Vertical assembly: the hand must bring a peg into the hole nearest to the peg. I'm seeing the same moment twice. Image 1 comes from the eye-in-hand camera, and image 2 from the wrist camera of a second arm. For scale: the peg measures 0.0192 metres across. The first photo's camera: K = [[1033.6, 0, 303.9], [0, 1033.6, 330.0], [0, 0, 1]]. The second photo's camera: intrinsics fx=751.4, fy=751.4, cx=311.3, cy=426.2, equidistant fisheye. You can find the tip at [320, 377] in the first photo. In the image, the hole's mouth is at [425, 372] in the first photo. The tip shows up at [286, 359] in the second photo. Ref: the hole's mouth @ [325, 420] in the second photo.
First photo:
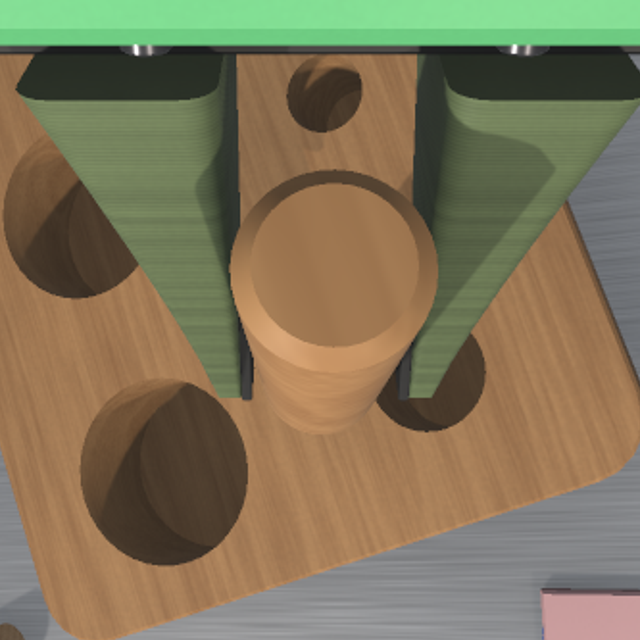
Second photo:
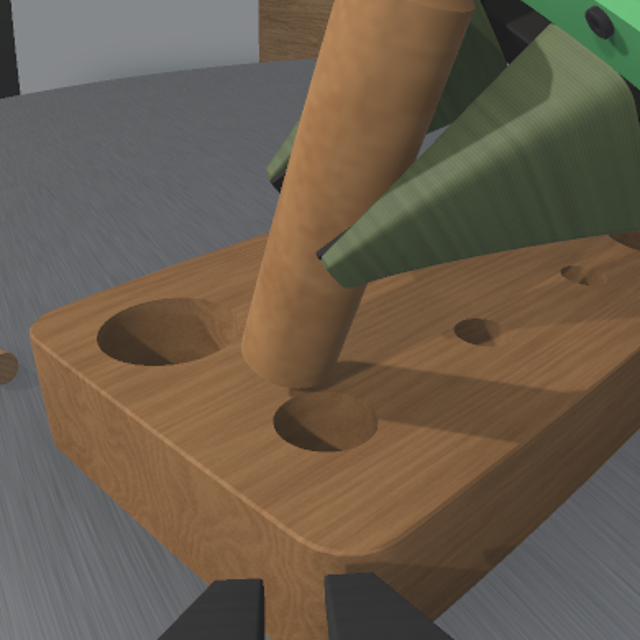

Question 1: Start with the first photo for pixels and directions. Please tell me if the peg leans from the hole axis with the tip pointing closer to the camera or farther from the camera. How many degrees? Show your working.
Tip at [320, 377]
50 mm back along its center line: [327, 323]
If it were straight, that would be at [191, 374]
The difference has a component of 124.3 px closer to the camera
At about 7.77 px/mm, that's 124.3 / 7.77 = 16.0 mm
Its tail end leans asin(16.0 / 50) = 19° that way, so its tip points farther from the camera
Answer: farther, 19 degrees
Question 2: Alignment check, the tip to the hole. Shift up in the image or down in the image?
up
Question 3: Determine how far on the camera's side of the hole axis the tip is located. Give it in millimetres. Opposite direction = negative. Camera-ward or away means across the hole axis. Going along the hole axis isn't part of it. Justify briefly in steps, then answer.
The first photo: tip at [320, 377], hole at [425, 372]
The second photo: tip at [286, 359], hole at [325, 420]
Let g be the gap along the axis, d the offset away from the first photo's camera, and s the offset downward in the first photo
s ≈ 1.6 mm
In the first photo it looks 17.3 mm out along the axis: 0.21 g + 0.98 d - 0.02 s = 17.3
In the second photo it looks 12.1 mm out along the axis: 0.82 g + 0.52 d - 0.22 s = 12.1
Solving: g = 4.6 mm, d = 16.7 mm
Answer: -16.7
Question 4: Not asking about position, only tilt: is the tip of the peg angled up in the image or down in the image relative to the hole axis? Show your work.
Tip at [320, 377]
50 mm back along its center line: [327, 323]
If it were straight, that would be at [191, 374]
The difference has a component of 55.6 px up in the image
At about 8.35 px/mm, that's 55.6 / 8.35 = 6.7 mm
Its tail end leans asin(6.7 / 50) = 8° that way, so its tip points down in the image
Answer: down
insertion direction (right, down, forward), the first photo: [0.33, 0.05, 0.94]
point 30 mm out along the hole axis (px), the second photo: [327, 272]
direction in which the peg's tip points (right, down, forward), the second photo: [-0.24, 0.62, 0.74]
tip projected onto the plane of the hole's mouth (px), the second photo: [286, 378]
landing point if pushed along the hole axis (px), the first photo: [329, 377]
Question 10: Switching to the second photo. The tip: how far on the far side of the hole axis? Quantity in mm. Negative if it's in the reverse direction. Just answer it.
15.0
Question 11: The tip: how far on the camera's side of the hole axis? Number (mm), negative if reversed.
-15.0
